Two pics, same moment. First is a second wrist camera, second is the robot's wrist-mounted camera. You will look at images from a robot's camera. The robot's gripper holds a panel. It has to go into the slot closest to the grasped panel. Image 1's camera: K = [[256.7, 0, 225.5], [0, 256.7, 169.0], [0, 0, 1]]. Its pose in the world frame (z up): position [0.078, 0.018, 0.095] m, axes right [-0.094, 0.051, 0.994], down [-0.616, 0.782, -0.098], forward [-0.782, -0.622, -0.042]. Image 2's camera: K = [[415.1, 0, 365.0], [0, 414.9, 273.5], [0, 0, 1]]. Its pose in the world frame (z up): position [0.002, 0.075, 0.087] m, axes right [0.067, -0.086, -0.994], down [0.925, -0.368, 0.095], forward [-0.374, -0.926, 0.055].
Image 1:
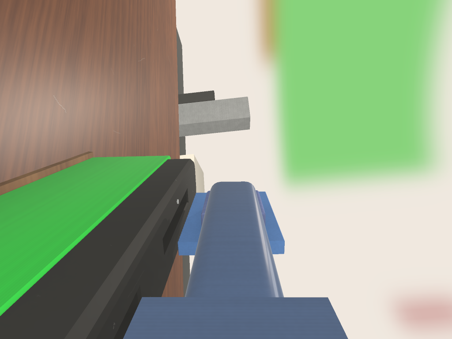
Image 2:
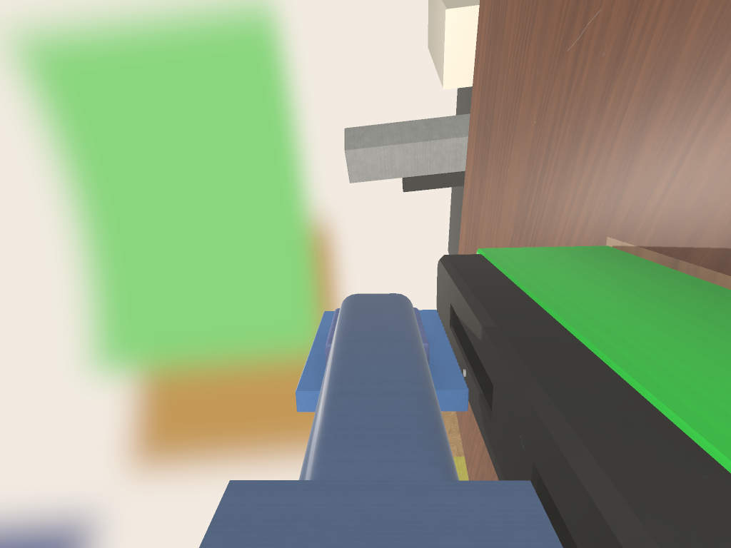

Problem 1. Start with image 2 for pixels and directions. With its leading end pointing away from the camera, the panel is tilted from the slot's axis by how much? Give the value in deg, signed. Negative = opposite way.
0
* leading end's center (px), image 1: [189, 217]
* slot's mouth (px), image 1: [178, 216]
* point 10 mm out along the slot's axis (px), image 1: [201, 216]
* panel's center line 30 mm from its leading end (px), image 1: [259, 216]
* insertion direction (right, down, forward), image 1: [-1.00, 0.02, 0.02]
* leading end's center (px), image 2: [449, 349]
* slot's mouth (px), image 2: [466, 349]
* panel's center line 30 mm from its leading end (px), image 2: [335, 351]
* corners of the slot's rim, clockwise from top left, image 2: [450, 305], [492, 386], [490, 416], [450, 325]
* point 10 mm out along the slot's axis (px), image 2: [428, 349]
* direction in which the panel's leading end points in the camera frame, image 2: [1.00, -0.02, -0.03]
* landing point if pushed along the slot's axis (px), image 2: [467, 349]
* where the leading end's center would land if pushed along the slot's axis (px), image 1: [178, 217]
